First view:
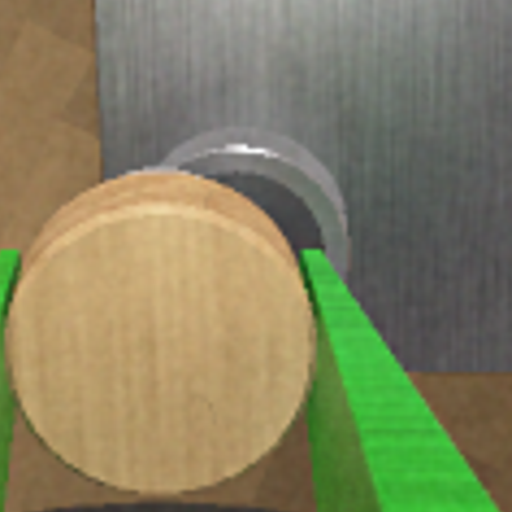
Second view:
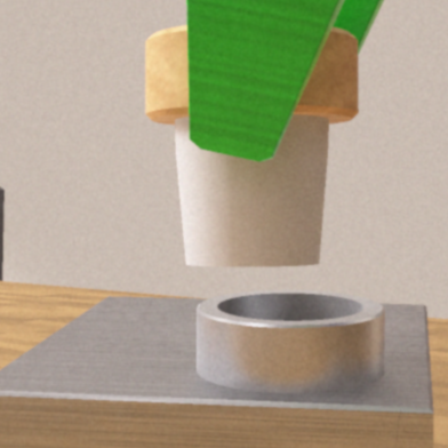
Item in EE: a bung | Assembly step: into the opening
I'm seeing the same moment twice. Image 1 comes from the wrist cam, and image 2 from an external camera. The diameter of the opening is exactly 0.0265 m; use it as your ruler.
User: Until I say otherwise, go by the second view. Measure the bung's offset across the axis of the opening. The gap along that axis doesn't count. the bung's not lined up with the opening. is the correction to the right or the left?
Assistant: to the right
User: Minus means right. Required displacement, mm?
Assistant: -6.6 mm
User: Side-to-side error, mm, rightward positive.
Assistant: -6.6 mm
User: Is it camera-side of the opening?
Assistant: Yes.
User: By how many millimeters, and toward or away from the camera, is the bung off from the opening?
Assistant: 10.1 mm toward the camera.
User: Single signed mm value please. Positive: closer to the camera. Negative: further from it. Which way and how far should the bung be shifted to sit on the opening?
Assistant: -10.1
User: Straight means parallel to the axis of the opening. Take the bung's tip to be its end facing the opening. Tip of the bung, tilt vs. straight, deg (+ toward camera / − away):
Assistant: 6°
